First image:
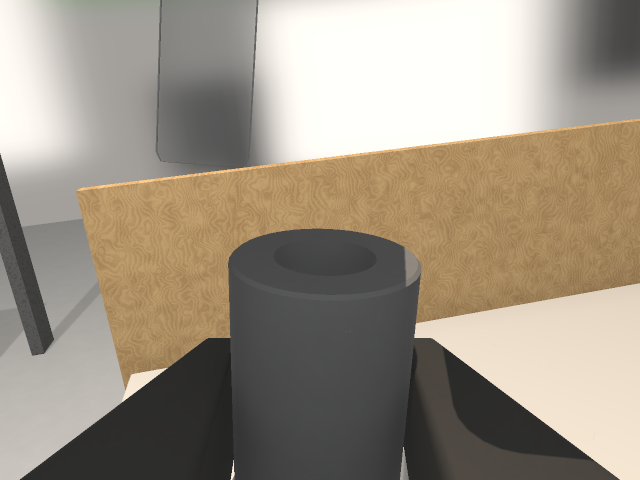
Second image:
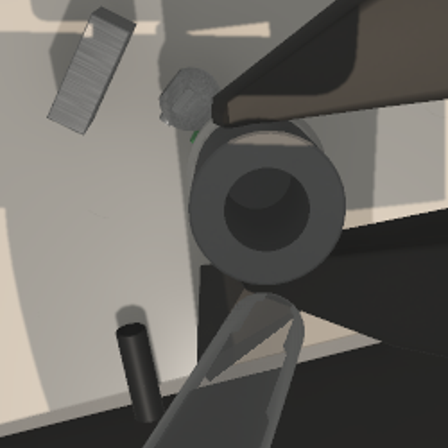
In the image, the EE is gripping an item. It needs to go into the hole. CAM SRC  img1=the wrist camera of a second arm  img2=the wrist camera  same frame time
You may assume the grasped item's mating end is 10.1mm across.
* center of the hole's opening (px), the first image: (324, 255)
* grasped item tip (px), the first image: (203, 164)
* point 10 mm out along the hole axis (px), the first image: (328, 167)
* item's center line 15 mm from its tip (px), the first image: (209, 22)
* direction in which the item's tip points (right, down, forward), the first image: [-0.07, 0.99, 0.13]
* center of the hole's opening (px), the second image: (266, 210)
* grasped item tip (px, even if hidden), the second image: (266, 328)
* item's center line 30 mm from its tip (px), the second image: (226, 413)
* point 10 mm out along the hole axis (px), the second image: (270, 224)
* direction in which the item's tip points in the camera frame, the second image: [0.26, -0.23, 0.94]
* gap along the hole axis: 10 mm
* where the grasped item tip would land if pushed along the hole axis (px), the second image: (262, 306)
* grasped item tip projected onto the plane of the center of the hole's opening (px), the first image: (206, 247)
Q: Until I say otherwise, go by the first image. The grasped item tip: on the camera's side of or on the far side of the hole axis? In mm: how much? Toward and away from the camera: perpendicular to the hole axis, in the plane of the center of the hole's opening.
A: far side, 3 mm
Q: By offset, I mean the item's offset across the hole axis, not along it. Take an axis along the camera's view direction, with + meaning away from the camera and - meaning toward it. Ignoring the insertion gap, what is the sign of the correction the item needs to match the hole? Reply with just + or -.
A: -
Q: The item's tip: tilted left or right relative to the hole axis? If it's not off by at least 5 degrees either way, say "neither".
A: neither
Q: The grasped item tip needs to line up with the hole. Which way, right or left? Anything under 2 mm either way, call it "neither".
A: right
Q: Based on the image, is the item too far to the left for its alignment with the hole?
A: Yes
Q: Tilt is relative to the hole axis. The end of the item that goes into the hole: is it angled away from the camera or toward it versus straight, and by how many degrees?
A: Toward the camera, 9.9°
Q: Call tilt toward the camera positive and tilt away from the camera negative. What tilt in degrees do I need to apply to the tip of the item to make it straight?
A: -9.9°
